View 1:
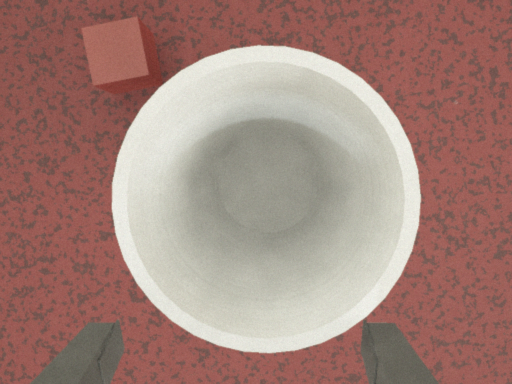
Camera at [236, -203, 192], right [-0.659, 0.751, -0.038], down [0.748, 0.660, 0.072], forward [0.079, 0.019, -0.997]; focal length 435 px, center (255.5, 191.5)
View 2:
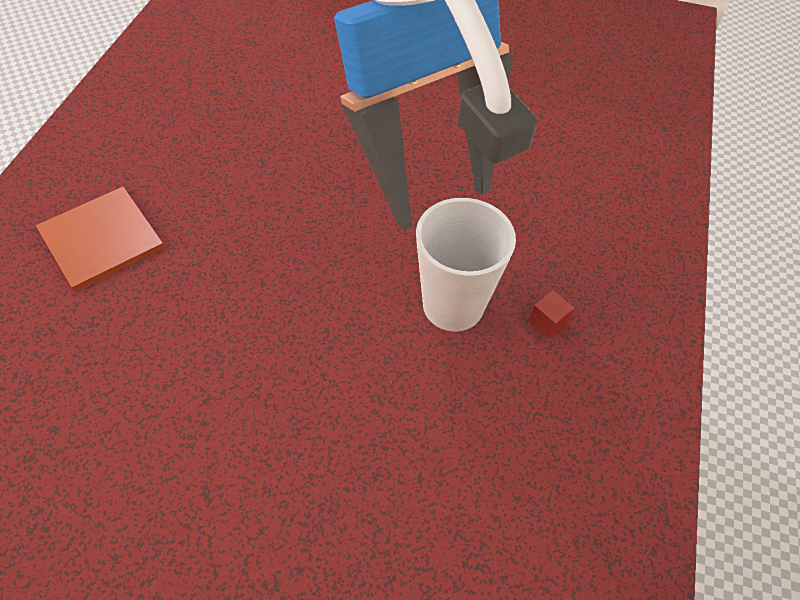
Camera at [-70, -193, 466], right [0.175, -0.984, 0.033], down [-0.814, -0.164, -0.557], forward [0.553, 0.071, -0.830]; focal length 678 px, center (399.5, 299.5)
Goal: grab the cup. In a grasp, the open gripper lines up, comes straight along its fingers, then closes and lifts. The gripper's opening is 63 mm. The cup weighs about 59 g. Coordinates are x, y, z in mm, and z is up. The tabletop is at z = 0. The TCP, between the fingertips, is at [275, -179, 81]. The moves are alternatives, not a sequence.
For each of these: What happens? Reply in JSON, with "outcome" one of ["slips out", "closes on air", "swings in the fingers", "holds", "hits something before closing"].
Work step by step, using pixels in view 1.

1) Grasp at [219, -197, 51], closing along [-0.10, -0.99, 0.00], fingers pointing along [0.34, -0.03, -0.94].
Open fingertips: [254, 60] and [387, 205]
Their height above the table: 51 mm
Way in: clear.
The fingers overlap it by 41 mm from their tips.
They meet a corner or a slope.
That's too steep for friction to hold.
Answer: {"outcome": "slips out"}

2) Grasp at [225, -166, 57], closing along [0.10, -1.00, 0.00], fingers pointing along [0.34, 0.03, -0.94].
Open fingertips: [300, 153] and [465, 272]
Their height above the table: 57 mm
Way in: a finger hits the cup at [356, 85].
Answer: {"outcome": "hits something before closing"}
